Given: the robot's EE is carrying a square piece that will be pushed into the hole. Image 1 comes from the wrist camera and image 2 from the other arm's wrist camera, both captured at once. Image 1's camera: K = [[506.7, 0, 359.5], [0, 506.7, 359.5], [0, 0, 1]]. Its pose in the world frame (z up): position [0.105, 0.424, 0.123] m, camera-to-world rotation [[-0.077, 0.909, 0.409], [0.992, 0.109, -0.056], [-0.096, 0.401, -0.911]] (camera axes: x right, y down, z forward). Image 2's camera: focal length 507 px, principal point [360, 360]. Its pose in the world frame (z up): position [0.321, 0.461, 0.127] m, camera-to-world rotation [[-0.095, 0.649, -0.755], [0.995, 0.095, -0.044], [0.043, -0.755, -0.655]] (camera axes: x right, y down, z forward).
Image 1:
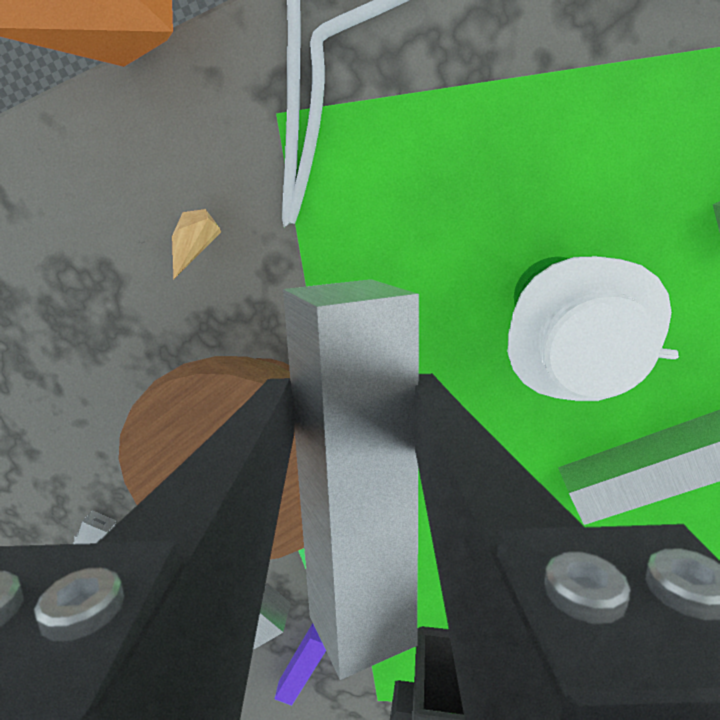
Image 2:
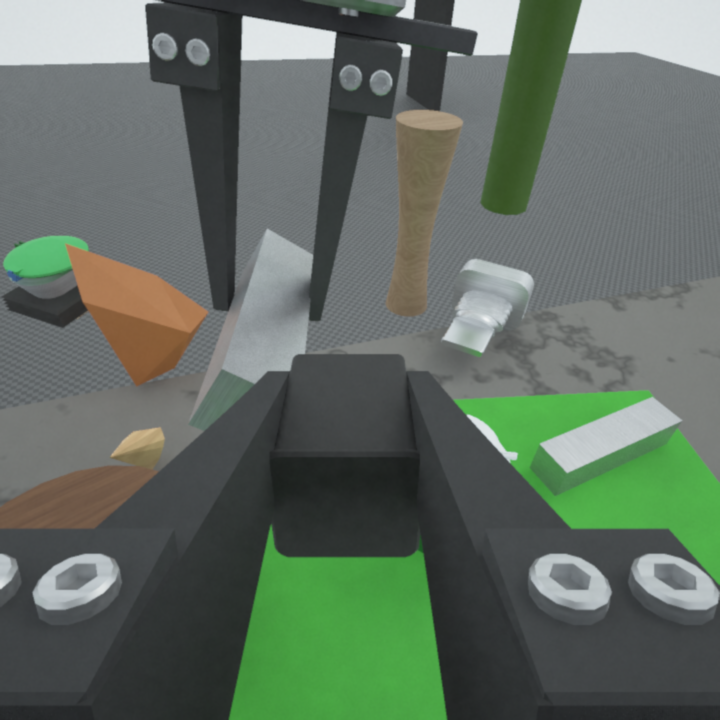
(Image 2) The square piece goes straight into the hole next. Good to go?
Not yet. Tilt the square piece's tail end 2 degrees right and 2 degrees away from the camera, pivoting on its leading end. Turn it 33 degrees clockwise, as seen from its tail end. Shift the square piece 26.8 mm right and 12.8 mm toward the camera. Then push it straight in.

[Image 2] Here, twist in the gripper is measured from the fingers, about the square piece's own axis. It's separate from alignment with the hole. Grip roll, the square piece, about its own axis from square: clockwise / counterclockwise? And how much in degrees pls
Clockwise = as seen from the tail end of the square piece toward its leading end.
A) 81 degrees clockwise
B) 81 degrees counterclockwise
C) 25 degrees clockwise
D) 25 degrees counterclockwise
D
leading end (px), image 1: [361, 630]
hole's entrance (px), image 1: [468, 671]
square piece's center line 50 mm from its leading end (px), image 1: [355, 471]
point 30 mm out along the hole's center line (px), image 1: [476, 572]
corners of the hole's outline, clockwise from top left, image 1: [425, 632], [508, 641], [521, 719], [423, 706]
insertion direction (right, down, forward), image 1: [0.00, 0.96, 0.27]
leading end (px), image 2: [243, 414]
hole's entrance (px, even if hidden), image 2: [349, 398]
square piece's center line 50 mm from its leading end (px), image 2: [265, 318]
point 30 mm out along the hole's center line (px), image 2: [350, 339]
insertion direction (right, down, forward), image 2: [0.00, 0.54, -0.84]
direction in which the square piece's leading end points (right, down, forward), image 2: [0.03, 0.58, -0.81]
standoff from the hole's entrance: 2.1 mm
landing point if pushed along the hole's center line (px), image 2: [241, 419]
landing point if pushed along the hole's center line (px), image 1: [361, 636]
